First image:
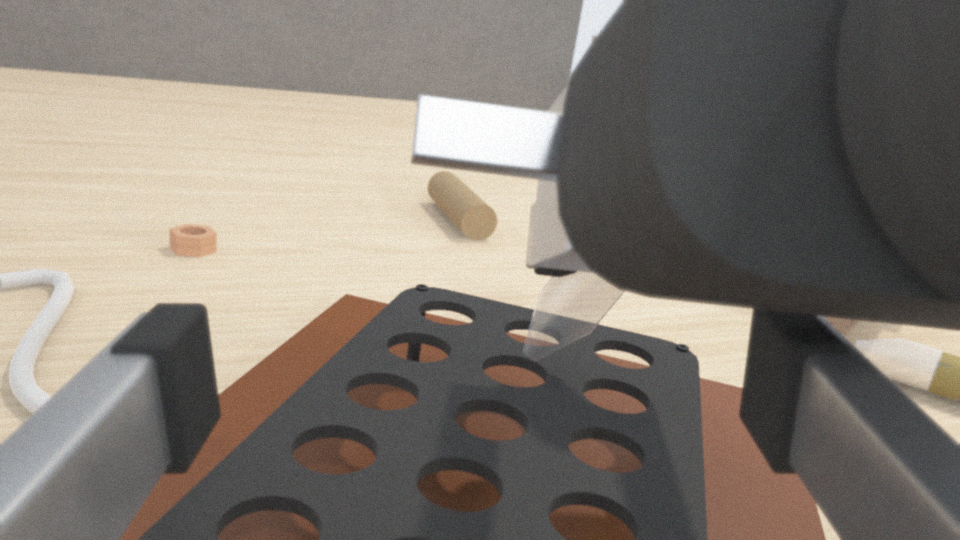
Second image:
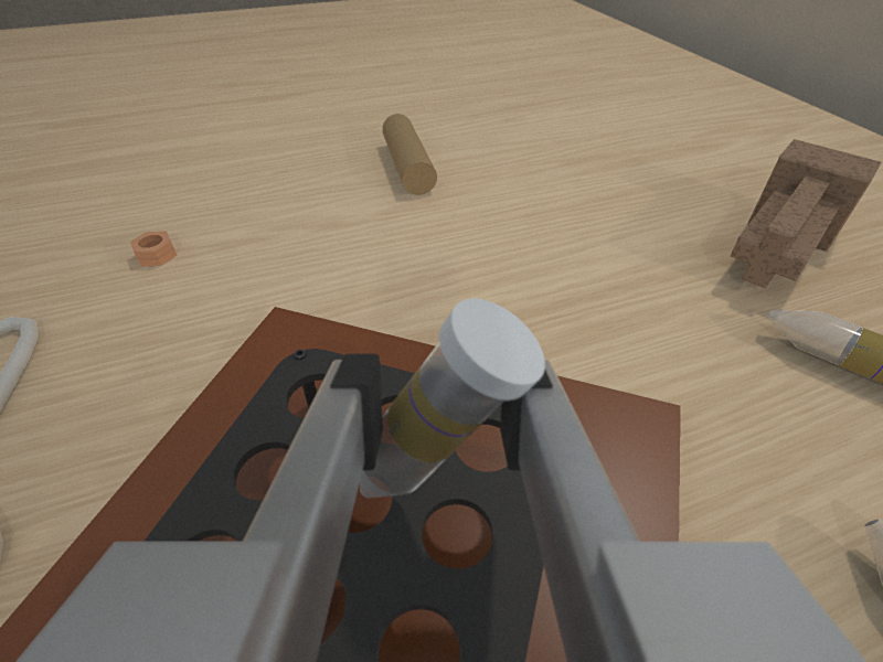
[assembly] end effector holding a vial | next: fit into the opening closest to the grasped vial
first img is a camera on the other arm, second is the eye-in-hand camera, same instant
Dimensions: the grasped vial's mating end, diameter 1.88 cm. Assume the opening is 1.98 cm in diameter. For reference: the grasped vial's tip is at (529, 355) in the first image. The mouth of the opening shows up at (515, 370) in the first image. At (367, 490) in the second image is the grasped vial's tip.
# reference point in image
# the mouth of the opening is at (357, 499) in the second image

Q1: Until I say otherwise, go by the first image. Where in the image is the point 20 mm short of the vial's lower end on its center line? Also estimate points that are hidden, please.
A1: (571, 304)
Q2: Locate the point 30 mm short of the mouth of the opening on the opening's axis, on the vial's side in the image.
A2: (531, 276)
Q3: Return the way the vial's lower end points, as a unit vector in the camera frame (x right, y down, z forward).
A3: [-0.60, 0.77, 0.22]
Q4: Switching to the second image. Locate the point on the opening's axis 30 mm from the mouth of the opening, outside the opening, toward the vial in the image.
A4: (344, 440)
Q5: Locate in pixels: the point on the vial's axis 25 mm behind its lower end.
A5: (406, 445)
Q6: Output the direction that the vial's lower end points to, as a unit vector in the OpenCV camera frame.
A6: [-0.48, 0.64, 0.60]
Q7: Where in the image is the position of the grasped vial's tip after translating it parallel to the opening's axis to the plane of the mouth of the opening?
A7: (369, 499)
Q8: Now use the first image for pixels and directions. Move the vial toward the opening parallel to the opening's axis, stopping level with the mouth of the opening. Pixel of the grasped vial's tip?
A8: (526, 371)
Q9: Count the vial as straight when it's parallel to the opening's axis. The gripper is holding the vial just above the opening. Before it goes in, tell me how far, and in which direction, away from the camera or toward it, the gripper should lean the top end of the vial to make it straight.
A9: 7.5 degrees, toward the camera
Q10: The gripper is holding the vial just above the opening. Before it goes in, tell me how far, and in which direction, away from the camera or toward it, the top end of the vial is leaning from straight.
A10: 7.5 degrees, away from the camera
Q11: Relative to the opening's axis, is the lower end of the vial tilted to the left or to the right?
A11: left
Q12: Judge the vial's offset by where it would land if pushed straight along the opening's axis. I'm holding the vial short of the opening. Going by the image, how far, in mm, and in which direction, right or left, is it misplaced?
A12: 3 mm, right
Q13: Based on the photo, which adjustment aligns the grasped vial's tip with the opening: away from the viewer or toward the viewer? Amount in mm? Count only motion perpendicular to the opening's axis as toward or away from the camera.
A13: 1 mm toward
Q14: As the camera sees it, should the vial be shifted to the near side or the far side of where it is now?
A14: the near side
